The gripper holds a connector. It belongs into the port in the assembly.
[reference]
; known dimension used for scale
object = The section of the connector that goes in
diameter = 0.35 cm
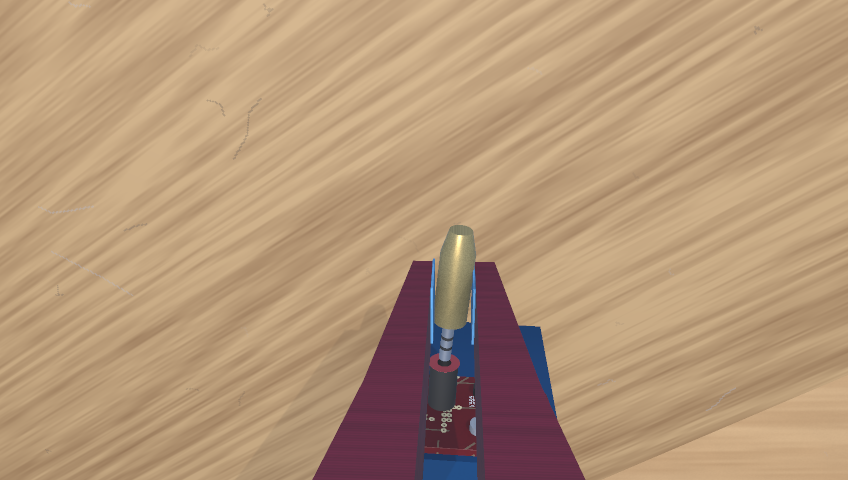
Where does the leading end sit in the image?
(444, 359)
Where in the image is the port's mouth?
(444, 362)
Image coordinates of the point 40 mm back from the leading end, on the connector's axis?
(460, 239)
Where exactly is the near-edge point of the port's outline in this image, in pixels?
(444, 366)
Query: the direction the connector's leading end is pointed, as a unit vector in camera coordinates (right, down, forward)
[-0.09, 0.88, 0.46]
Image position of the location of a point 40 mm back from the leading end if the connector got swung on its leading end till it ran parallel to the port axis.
(452, 238)
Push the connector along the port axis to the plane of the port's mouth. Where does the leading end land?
(444, 363)
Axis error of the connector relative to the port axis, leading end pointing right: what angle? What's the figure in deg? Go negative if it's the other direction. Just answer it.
-3
